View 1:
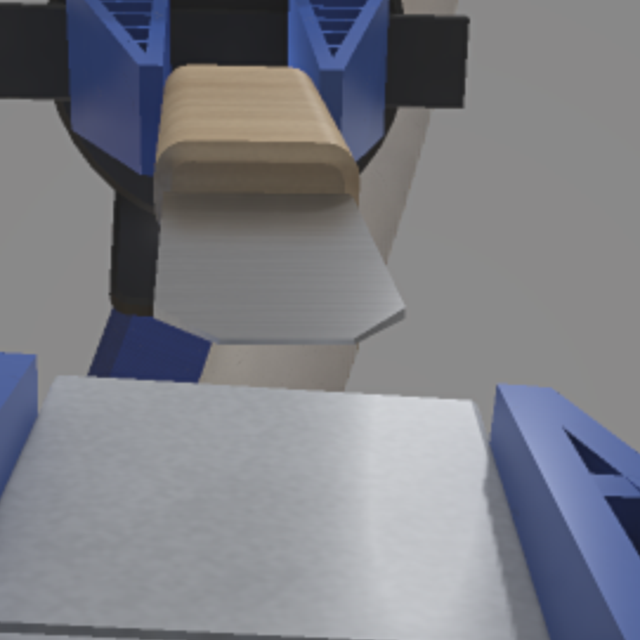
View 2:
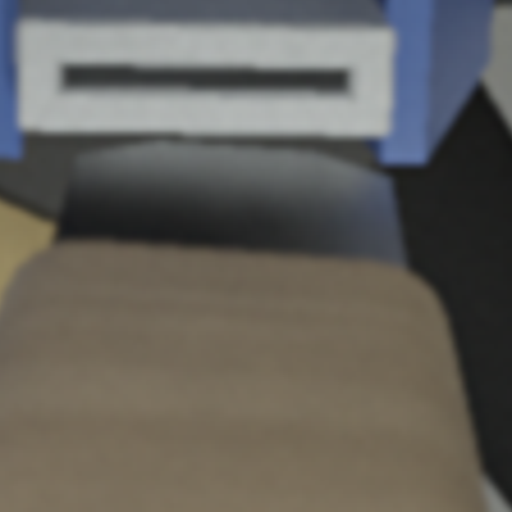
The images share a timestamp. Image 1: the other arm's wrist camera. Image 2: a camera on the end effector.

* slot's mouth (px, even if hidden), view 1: x=265, y=443
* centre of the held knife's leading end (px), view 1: x=286, y=341
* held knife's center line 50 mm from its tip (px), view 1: x=259, y=203
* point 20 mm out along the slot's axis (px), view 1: x=270, y=347
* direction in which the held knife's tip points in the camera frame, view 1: [0.11, 0.40, -0.91]
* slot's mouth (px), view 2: x=207, y=79
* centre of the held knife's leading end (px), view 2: x=235, y=149
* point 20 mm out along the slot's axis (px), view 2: x=220, y=136
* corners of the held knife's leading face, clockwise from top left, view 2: x=159, y=140, x=311, y=151, x=311, y=159, x=159, y=148
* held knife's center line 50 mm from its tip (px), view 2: x=224, y=336
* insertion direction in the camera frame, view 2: [-0.11, -0.42, 0.90]
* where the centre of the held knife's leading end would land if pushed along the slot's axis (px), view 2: x=222, y=98
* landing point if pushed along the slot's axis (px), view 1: x=284, y=424

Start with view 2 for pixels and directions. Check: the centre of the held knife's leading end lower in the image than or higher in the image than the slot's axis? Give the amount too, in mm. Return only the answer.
lower, 1.5 mm

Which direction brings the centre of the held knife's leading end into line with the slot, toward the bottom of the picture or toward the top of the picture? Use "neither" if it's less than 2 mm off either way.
neither

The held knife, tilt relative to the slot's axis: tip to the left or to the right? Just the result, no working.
right

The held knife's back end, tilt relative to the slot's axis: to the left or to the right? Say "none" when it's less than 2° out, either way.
left

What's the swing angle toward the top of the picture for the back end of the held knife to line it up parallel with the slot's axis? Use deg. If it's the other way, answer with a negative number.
-1.3

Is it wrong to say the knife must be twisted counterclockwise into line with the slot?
No

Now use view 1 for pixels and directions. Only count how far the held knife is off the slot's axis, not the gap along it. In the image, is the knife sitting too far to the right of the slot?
Yes
